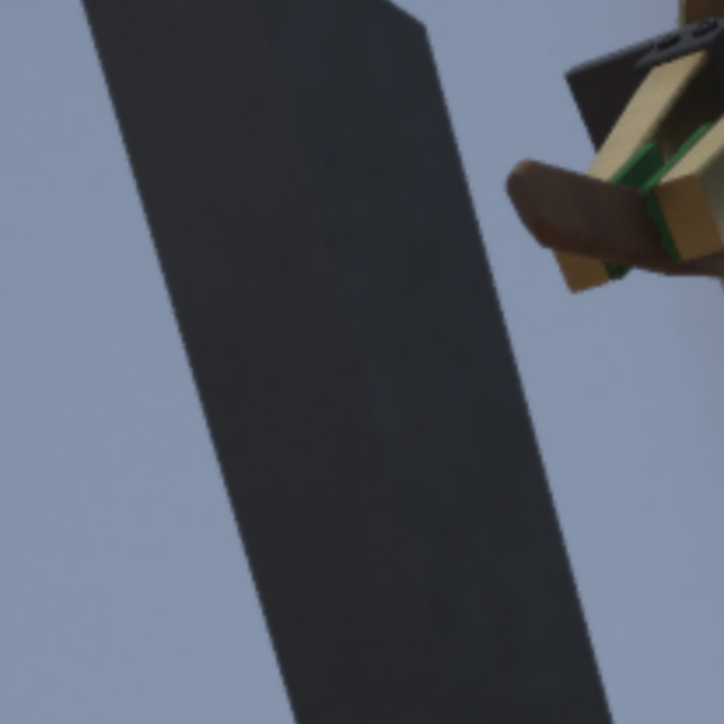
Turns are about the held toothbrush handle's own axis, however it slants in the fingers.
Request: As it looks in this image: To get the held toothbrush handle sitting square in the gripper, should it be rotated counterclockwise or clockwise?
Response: clockwise

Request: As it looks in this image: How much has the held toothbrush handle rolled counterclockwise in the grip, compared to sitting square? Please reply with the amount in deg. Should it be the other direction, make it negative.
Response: 19.5

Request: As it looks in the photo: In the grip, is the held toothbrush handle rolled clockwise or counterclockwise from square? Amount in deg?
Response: 19.5° counterclockwise
